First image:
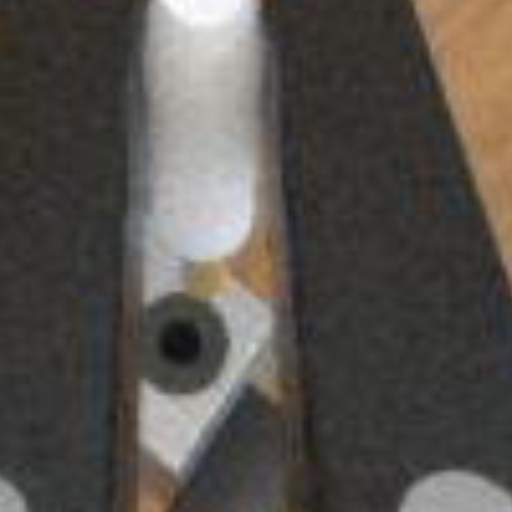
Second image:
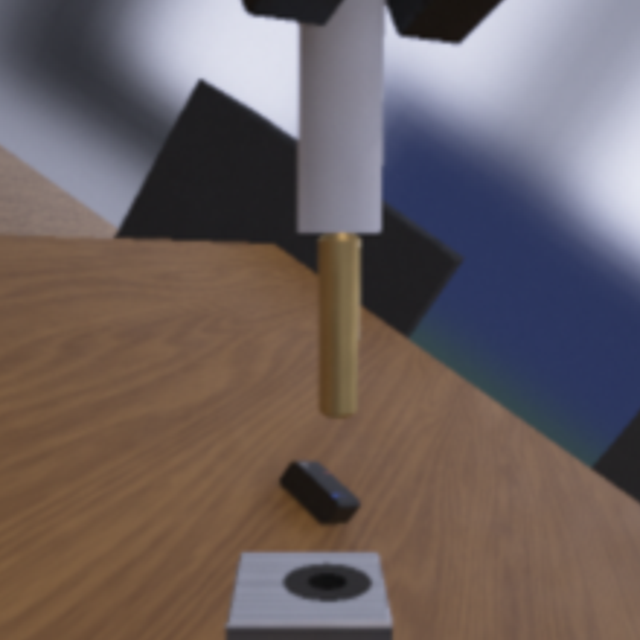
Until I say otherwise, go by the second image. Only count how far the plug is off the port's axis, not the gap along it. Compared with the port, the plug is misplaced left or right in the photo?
Right
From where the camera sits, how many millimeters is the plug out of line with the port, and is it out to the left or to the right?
0.9 mm, to the right
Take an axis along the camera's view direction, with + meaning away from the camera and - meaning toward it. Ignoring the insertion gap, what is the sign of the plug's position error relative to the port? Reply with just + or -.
+
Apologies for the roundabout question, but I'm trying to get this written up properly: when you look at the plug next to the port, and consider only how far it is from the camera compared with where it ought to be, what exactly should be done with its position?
Move it closer to the camera
